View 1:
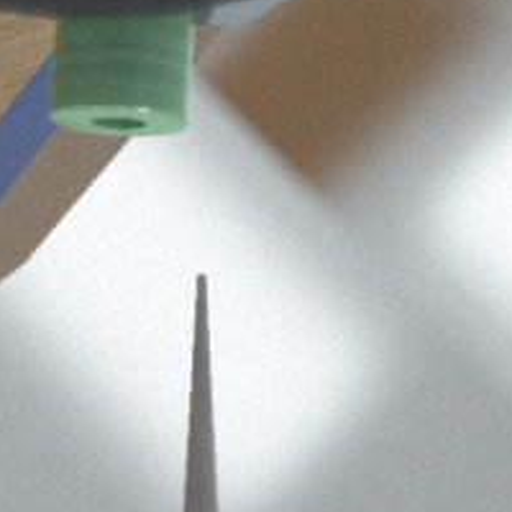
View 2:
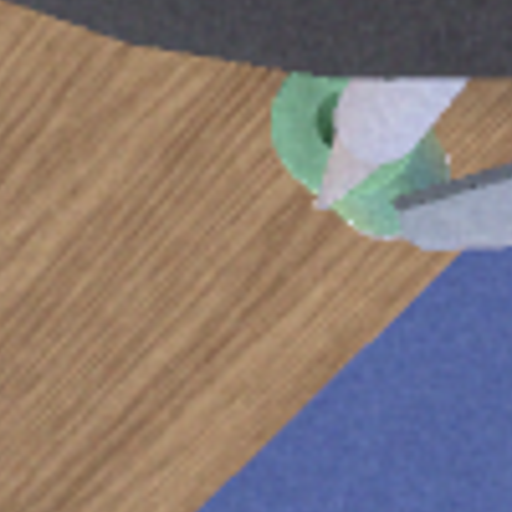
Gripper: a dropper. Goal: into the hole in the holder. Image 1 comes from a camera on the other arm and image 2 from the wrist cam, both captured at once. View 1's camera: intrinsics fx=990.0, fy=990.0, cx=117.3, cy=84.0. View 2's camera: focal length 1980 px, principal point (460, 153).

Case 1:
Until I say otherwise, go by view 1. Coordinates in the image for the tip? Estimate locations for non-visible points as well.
(201, 274)
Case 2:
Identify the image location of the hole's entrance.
(118, 123)
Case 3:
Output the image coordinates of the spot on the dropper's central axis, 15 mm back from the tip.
(201, 387)
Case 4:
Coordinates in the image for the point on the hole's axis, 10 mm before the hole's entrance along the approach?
(113, 195)
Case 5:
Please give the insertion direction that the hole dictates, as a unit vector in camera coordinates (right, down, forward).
[0.06, -0.97, 0.24]
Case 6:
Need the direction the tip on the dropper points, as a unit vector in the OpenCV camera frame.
[0.04, -0.89, 0.45]
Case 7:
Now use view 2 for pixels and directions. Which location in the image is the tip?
(321, 205)
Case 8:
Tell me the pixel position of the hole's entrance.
(344, 120)
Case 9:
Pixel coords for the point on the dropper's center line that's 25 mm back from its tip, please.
(344, 171)
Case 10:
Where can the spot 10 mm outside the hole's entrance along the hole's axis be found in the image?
(335, 108)
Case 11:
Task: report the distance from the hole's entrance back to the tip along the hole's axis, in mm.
20
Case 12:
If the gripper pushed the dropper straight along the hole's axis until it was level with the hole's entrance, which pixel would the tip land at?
(341, 221)
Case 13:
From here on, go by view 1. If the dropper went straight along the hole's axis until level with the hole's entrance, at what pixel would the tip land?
(207, 133)
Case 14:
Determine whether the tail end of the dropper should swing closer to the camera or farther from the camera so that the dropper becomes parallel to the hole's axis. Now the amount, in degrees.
13° farther
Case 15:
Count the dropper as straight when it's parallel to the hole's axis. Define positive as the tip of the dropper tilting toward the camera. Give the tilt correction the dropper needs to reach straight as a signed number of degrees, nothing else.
13
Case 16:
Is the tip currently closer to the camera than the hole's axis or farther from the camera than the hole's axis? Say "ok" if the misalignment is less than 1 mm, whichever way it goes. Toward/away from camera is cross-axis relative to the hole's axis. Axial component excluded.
farther
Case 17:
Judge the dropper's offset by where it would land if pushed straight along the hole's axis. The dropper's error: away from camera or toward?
Away from the camera.
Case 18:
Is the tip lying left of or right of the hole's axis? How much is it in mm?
13 mm right
